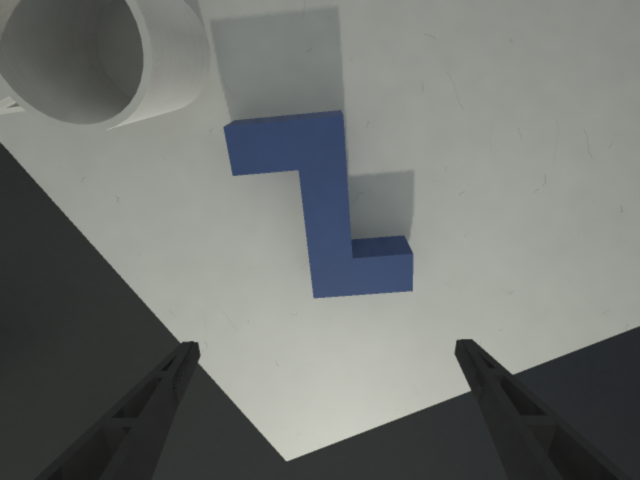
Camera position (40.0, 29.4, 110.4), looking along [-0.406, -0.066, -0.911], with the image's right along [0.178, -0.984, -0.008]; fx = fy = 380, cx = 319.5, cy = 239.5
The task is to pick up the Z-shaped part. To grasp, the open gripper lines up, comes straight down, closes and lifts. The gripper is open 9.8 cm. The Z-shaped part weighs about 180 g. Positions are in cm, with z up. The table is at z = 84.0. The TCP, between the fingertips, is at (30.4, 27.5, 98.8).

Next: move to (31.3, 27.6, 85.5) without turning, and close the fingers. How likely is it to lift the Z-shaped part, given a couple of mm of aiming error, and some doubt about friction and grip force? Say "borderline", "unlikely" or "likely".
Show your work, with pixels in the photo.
Open fingertips: (255, 208) and (396, 206)
Their height above the table: 1.5 cm
Way in: clear.
The fingers overlap it by 1.7 cm from their tips.
Width at the pads: 2.9 cm
Once gripped, the pads press on it head-on.
Weight: about 180 g
Center of mass: (326, 208), 0.0 cm horizontally from the middle of where it's gripped
The pads can hold that.
Answer: likely

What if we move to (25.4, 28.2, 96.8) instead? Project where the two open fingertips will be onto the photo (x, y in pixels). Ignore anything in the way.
(191, 399) and (394, 398)

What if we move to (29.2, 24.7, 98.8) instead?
(268, 381) and (512, 379)

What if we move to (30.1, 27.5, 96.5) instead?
(215, 318) and (436, 316)
